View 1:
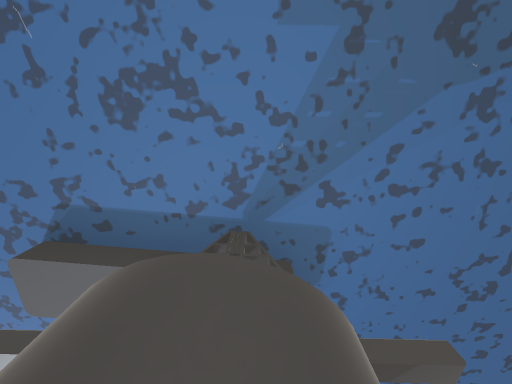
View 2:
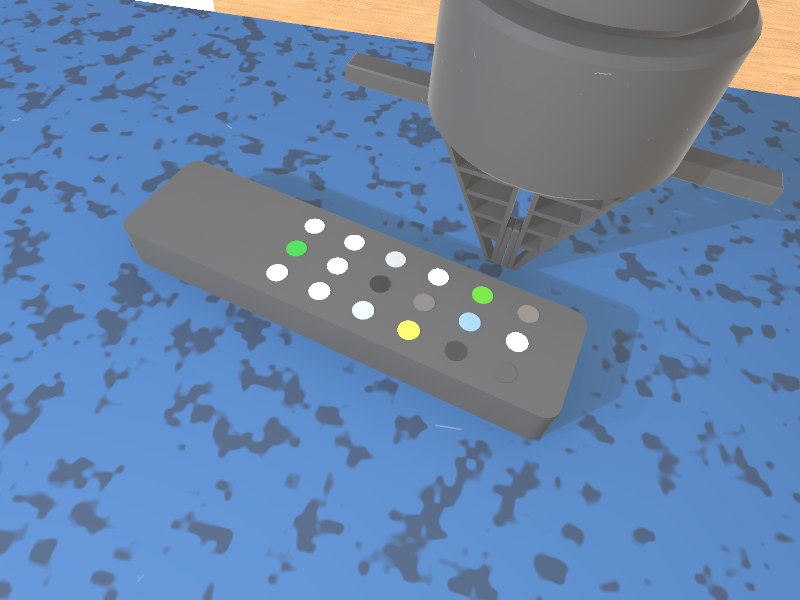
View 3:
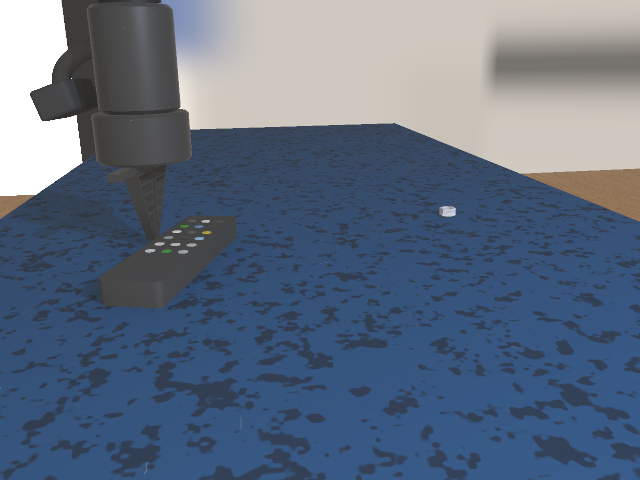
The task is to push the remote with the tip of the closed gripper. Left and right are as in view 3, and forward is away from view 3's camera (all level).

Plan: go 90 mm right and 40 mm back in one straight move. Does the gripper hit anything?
Yes.
